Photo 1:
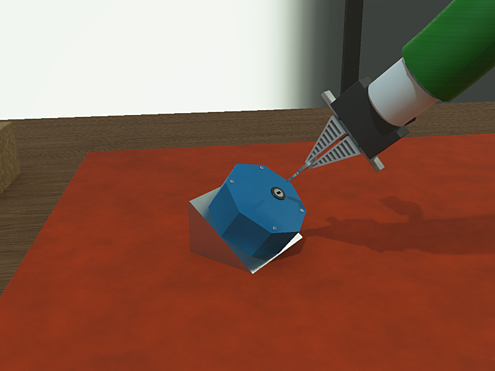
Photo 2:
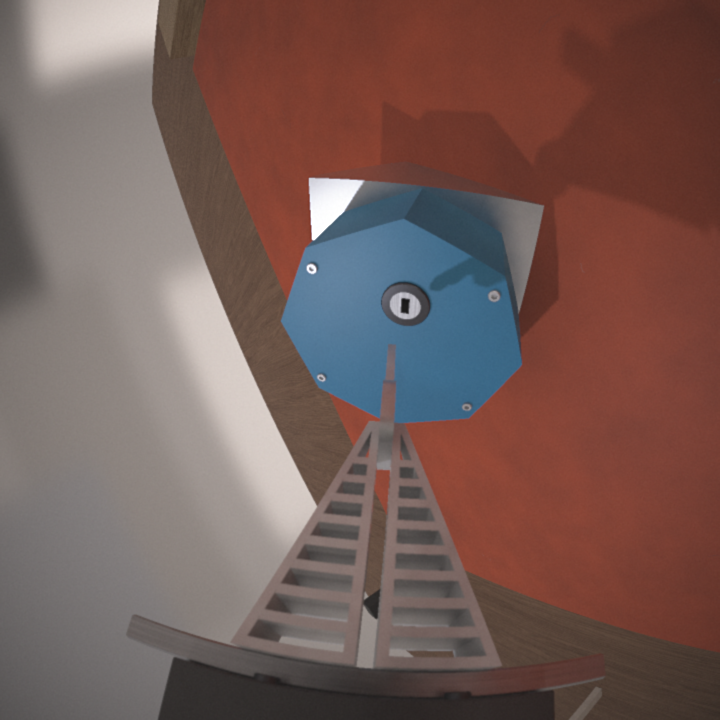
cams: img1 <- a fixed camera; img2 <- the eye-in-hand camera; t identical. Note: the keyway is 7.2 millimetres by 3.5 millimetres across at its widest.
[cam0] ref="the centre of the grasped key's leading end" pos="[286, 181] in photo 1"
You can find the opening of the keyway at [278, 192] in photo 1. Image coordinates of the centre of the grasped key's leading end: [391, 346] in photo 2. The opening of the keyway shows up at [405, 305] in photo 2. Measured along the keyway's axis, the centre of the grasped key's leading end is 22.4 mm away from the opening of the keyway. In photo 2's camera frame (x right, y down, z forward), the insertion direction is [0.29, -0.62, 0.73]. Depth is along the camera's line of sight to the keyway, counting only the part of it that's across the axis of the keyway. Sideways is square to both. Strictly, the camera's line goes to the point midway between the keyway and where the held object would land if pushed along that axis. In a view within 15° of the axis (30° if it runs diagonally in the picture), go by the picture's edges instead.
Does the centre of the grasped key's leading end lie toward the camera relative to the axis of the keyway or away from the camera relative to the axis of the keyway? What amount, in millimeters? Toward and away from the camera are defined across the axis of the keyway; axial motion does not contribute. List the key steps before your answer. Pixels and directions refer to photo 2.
Photo 2: leading end at [391, 346], keyway at [405, 305]
Photo 1: leading end at [286, 181], keyway at [278, 192]
Let g be the gap along the axis, d the offset away from photo 2's camera, and s the offset to the right in photo 2
s ≈ 0.7 mm
In photo 2 it looks 15.1 mm out along the axis: 0.55 g + 0.83 d = 15.1
In photo 1 it looks 16.3 mm out along the axis: 0.81 g - 0.52 d - 0.26 s = 16.3
Solving: g = 22.5 mm, d = 3.3 mm
Final answer: Away, 3.3 mm
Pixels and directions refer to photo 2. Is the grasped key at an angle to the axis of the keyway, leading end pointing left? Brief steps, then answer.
Leading end at [391, 346]
30 mm back along its center line: [387, 409]
If it were straight, that would be at [369, 406]
The difference has a component of 18.3 px right
At about 3.32 px/mm, that's 18.3 / 3.32 = 5.5 mm
Its back end leans asin(5.5 / 30) = 11° that way, so its leading end points left
Final answer: Yes
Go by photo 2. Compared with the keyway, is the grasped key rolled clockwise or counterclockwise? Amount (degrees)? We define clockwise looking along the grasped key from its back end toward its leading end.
0 degrees
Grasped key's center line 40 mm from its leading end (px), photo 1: [309, 163]
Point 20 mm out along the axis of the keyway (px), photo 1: [287, 182]
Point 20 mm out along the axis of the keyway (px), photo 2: [394, 334]
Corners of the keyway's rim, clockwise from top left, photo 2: [401, 297], [410, 298], [408, 314], [400, 312]
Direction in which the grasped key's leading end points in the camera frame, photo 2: [0.10, -0.65, 0.75]
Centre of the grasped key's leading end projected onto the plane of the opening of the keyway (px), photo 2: [404, 313]
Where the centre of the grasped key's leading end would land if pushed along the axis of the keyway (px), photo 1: [277, 193]
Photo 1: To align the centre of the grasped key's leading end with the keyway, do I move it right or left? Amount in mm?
Right, 0.9 mm
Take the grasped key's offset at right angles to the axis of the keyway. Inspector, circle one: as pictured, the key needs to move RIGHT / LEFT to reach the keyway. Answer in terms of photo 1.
Right
